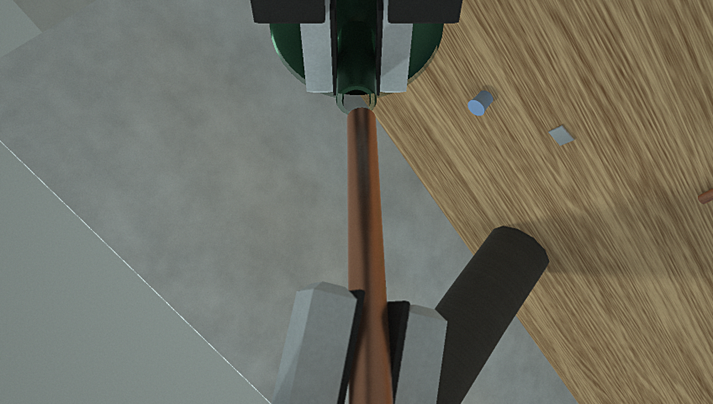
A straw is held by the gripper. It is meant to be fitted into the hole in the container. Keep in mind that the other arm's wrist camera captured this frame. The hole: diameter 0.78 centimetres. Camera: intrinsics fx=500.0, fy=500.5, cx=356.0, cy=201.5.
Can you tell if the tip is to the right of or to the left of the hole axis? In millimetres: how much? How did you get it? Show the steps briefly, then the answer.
Tip at (361, 118), hole at (356, 101)
Gap along the axis ≈ 12.3 mm
Pushed straight in, it lands at (361, 87)
Its miss has a component of 4.8 px to the right
Scale that way ≈ 3.76 px/mm
Offset = 4.8 / 3.76 = 1.3 mm
So: 1.3 mm right
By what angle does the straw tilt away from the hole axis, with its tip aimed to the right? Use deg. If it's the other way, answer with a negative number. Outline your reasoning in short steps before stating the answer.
Tip at (361, 118)
50 mm back along its center line: (367, 301)
If it were straight, that would be at (362, 300)
The difference has a component of 4.7 px to the right
At about 5.46 px/mm, that's 4.7 / 5.46 = 0.9 mm
Its tail end leans asin(0.9 / 50) = 1° that way, so its tip points to the left
So: -1
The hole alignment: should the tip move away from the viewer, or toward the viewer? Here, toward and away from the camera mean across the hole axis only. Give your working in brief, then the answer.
Tip at (361, 118), hole at (356, 101)
Gap along the axis ≈ 12.3 mm
Pushed straight in, it lands at (361, 87)
Its miss has a component of 13.7 px toward the viewer
Scale that way ≈ 3.03 px/mm
Offset = 13.7 / 3.03 = 4.5 mm
So: Away
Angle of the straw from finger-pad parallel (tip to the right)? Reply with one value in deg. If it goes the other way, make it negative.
-2
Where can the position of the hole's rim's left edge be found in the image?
(341, 101)
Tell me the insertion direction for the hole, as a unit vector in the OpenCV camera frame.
[0.00, -0.77, 0.64]
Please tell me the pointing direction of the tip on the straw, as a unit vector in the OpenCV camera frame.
[-0.02, -0.77, 0.63]
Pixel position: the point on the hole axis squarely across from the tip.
(356, 132)
